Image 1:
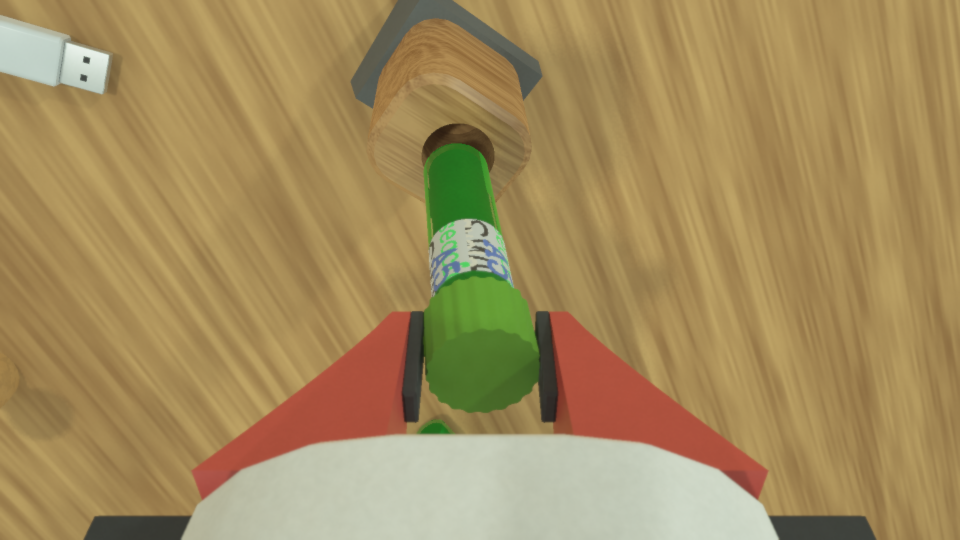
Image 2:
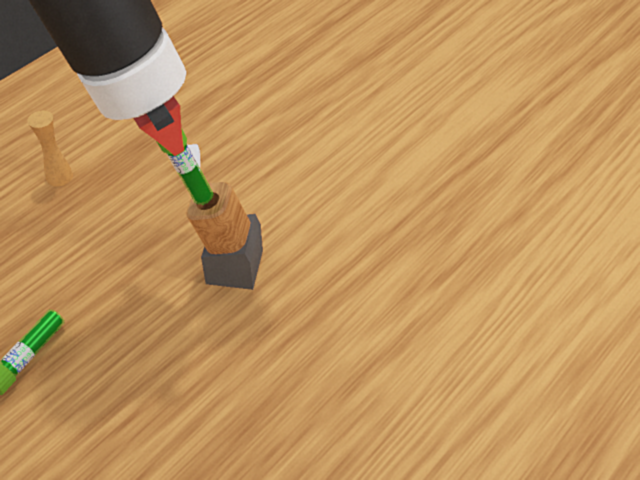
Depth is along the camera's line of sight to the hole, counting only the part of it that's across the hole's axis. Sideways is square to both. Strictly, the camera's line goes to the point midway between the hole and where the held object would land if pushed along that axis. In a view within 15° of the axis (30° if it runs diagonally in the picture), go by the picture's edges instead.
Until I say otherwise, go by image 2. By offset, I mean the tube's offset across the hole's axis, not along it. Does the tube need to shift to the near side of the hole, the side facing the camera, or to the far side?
near

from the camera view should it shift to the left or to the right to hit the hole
to the right

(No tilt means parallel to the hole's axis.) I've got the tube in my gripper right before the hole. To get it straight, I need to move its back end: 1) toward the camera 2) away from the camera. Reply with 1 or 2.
2

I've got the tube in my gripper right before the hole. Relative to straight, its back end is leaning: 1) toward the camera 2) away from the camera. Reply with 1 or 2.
1
